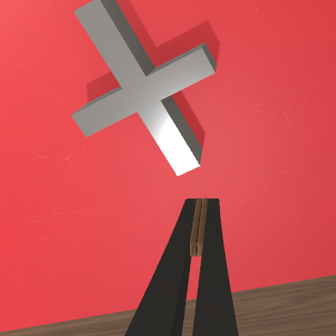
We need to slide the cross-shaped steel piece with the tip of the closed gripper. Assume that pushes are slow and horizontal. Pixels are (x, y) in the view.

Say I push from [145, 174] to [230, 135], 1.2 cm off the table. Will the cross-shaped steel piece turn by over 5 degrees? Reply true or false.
true
